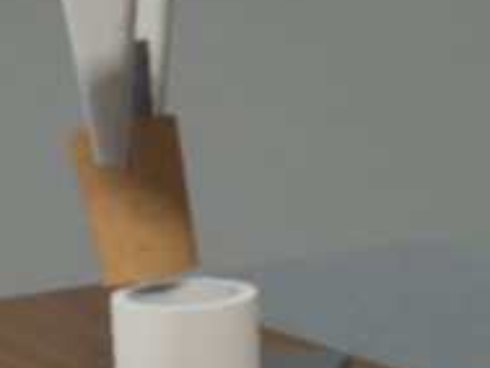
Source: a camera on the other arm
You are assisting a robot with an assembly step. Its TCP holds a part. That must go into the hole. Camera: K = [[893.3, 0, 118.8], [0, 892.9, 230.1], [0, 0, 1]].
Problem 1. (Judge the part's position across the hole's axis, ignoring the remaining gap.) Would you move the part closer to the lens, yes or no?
Yes
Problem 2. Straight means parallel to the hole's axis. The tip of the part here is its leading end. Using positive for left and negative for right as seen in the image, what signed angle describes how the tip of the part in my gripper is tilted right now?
-7.9°
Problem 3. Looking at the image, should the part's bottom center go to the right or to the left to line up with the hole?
right
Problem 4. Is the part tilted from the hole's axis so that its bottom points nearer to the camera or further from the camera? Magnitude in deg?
7.1° nearer
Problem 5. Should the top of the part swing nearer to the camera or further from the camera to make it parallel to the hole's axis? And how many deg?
7.1° nearer
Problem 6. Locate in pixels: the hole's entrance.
(183, 293)
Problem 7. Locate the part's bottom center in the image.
(150, 276)
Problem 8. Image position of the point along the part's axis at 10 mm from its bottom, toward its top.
(140, 222)
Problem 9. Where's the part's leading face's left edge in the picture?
(102, 285)
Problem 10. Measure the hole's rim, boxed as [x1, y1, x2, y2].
[126, 281, 241, 305]
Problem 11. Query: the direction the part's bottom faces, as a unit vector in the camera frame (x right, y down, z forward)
[0.19, 0.98, 0.00]
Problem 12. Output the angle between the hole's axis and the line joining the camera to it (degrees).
78.1
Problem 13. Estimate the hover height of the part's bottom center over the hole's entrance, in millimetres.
1.8
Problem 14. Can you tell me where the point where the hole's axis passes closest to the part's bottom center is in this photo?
(182, 282)
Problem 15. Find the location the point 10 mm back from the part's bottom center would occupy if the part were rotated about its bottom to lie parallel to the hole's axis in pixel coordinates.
(147, 221)
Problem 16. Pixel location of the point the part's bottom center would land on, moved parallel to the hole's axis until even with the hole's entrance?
(151, 285)
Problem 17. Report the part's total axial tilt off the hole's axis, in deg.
10.6
